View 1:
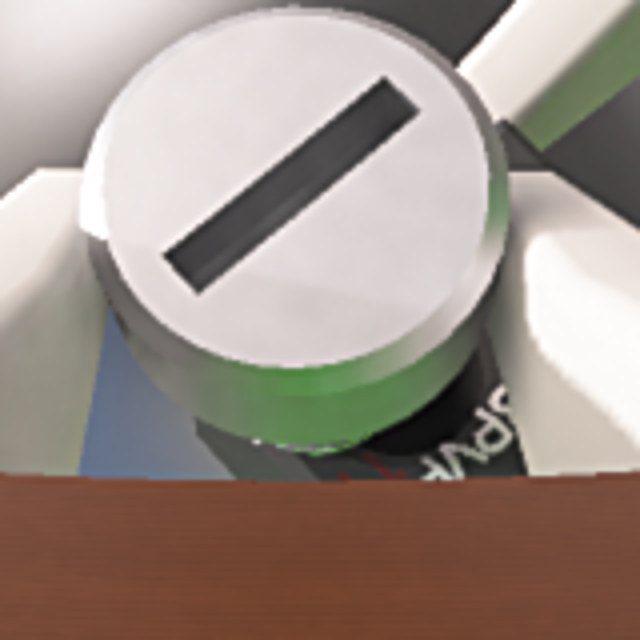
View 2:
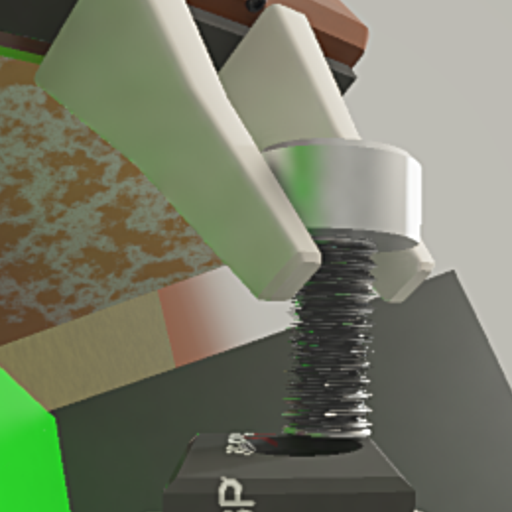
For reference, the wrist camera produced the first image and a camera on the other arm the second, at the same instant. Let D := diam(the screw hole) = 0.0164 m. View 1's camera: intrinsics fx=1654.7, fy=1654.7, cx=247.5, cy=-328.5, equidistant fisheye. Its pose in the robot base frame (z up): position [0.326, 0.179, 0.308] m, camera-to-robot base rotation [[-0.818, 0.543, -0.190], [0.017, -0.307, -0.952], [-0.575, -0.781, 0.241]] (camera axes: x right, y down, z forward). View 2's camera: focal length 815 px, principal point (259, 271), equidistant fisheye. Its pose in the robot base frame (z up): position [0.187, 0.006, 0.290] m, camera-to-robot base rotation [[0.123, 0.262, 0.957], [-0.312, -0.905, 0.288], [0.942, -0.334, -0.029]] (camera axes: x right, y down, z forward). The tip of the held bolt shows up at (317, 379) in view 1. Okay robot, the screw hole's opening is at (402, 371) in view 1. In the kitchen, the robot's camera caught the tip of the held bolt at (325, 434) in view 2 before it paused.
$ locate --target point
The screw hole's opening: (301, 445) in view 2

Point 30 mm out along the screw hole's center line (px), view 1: (434, 263)
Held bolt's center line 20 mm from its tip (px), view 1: (309, 315)
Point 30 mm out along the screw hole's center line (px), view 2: (301, 264)
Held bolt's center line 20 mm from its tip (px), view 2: (330, 320)
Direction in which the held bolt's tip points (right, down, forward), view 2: [-0.04, 0.99, -0.10]
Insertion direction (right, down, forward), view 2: [0.00, 1.00, -0.04]
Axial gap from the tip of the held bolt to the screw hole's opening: 0.7 mm
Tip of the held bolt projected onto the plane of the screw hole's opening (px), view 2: (325, 438)
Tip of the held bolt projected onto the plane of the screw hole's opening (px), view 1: (317, 381)

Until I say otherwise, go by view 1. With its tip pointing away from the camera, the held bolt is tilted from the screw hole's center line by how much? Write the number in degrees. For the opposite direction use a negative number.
1.3

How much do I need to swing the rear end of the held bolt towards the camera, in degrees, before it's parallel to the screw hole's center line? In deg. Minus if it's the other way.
-1.3

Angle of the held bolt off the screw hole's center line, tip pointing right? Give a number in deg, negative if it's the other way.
4.0

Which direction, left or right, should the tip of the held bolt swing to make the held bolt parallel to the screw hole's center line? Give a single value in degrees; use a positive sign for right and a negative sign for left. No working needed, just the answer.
-4.0

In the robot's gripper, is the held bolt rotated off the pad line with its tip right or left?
Right

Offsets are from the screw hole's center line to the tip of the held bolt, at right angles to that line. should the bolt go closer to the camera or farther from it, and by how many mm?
farther from the camera, 2.8 mm

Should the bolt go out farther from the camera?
Yes
